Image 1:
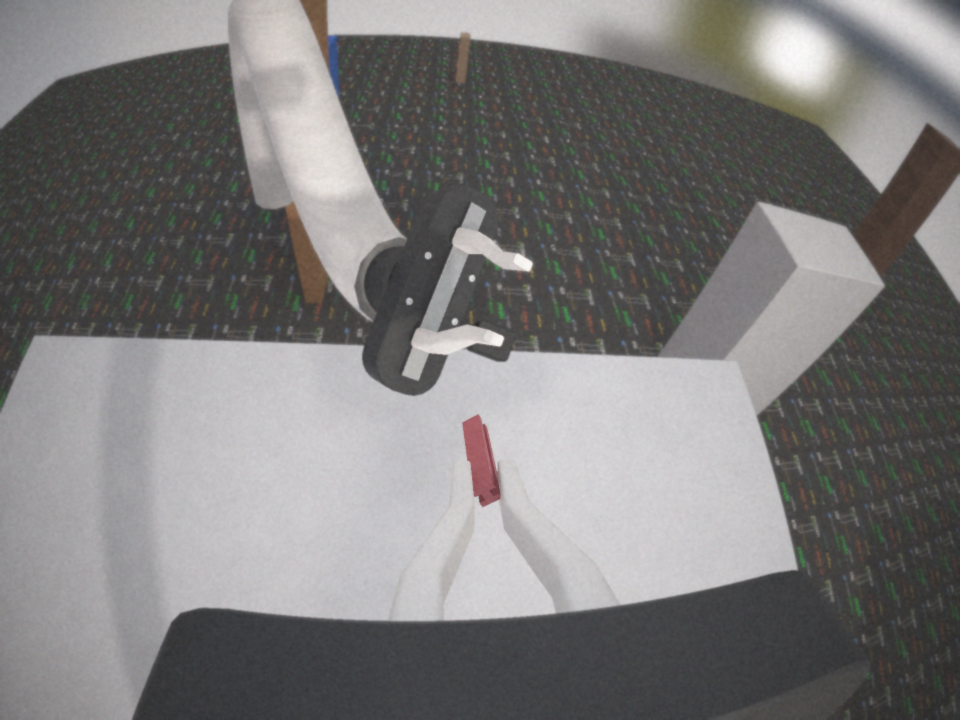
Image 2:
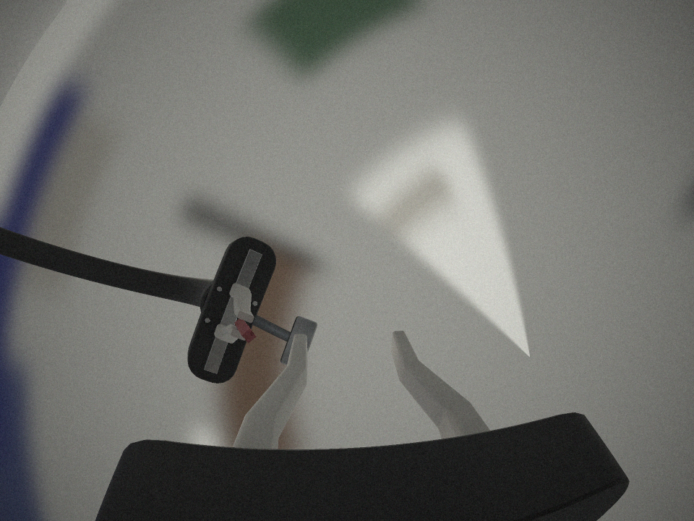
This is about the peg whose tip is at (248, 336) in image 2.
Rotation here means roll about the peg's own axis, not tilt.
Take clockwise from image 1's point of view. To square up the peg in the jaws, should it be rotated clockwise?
yes
